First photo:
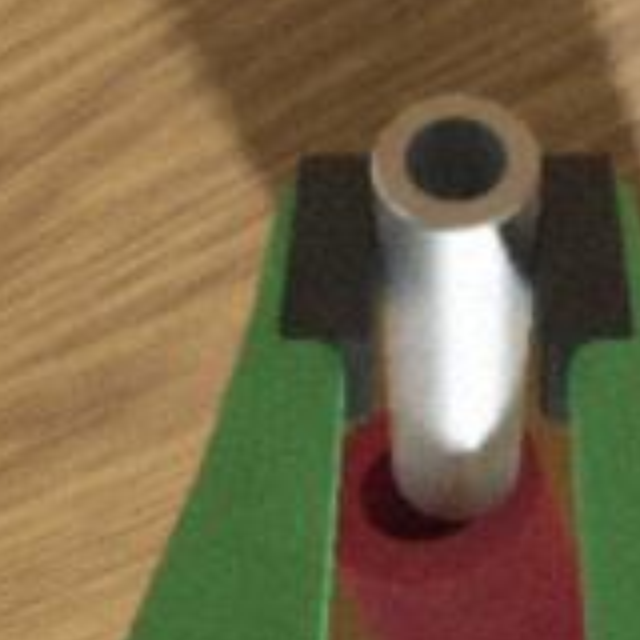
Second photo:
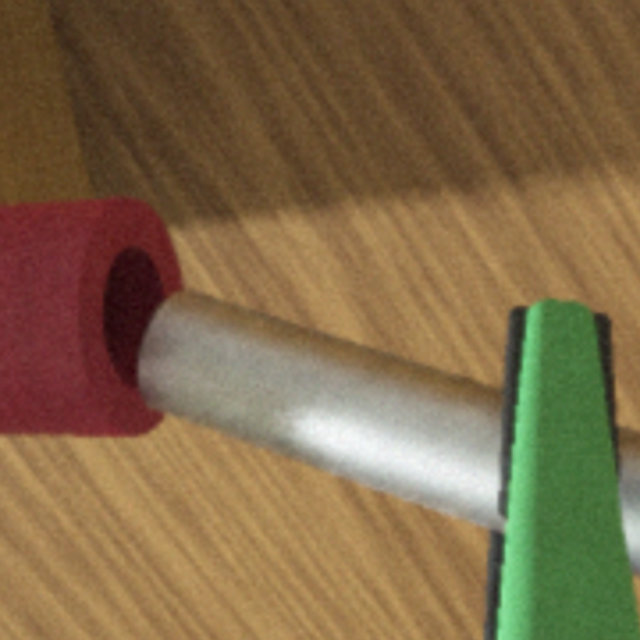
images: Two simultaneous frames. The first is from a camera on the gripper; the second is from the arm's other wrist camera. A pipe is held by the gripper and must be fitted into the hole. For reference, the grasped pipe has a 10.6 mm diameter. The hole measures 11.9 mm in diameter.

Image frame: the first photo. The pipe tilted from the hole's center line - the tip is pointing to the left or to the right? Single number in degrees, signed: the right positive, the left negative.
-8

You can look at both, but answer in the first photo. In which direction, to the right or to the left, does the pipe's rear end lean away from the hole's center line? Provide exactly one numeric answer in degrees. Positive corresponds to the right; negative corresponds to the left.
8

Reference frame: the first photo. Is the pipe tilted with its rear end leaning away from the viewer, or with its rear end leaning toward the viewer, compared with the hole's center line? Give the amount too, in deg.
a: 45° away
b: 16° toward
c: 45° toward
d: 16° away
b

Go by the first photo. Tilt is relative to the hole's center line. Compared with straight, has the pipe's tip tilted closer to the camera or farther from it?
Farther from the camera.

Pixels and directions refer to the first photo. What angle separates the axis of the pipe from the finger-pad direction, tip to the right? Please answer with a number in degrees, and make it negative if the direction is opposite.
0

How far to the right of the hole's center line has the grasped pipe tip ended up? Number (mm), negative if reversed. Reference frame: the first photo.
3.1

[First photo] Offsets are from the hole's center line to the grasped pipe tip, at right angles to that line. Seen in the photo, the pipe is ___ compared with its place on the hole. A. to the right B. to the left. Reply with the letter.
A

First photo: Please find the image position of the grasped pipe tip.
(456, 461)

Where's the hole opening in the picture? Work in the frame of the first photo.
(426, 485)

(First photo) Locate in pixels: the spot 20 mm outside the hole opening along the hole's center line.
(365, 337)

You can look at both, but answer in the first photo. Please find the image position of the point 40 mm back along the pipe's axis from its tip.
(456, 207)

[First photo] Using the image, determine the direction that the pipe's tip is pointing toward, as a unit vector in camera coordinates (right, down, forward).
[0.00, 0.65, 0.76]

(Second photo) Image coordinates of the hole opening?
(135, 316)

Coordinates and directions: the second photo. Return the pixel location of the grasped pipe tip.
(174, 349)

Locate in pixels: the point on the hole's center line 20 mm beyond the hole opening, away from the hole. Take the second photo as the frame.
(359, 310)

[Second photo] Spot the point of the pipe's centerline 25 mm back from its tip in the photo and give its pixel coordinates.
(440, 440)

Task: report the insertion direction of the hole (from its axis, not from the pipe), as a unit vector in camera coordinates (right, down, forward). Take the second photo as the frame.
[-0.98, 0.05, 0.21]

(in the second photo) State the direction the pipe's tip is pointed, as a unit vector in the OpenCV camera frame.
[-0.92, -0.25, 0.31]

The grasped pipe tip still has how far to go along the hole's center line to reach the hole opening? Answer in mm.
2.8 mm

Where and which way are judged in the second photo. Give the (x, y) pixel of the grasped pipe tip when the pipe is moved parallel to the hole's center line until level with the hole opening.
(145, 350)

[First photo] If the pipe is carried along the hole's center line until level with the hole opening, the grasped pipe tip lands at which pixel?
(463, 480)
